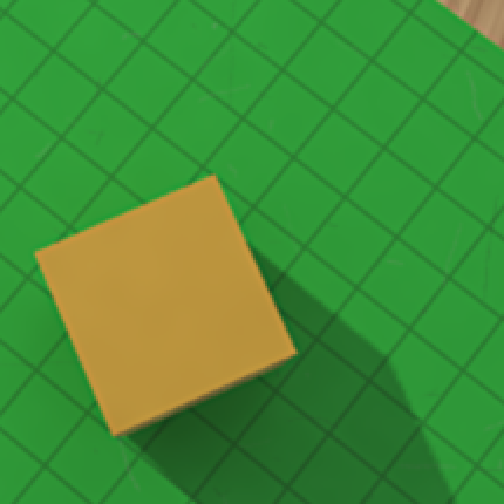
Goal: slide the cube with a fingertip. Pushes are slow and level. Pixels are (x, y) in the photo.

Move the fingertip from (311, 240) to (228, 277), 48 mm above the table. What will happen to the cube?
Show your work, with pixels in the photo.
In the photo, it goes mostly left.
The center of mass is at (166, 313). Projected to the push's height, it's at (165, 305).
The push's line passes through the center of mass.
Pushing left, through the center of mass, slides it with almost no turn.
Answer: It slides along with almost no turn.
